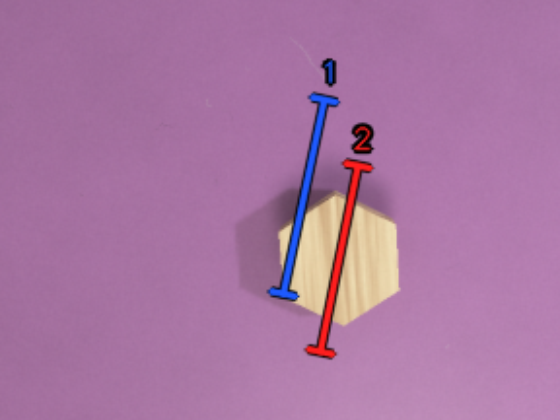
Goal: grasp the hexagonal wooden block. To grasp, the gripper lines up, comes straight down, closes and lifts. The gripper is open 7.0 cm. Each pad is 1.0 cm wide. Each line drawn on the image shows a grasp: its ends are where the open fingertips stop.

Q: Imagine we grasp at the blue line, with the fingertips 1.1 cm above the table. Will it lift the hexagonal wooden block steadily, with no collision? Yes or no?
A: No
